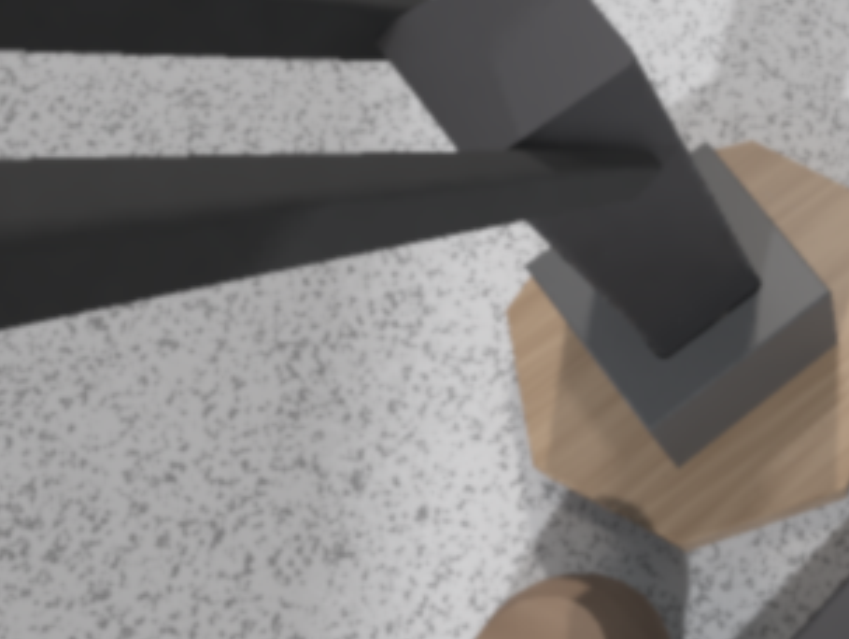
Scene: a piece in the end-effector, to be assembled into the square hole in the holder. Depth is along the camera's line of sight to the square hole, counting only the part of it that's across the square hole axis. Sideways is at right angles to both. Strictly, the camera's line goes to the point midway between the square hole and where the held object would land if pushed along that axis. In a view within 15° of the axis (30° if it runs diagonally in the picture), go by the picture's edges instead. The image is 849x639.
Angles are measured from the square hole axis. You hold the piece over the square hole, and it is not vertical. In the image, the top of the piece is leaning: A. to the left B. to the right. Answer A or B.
A
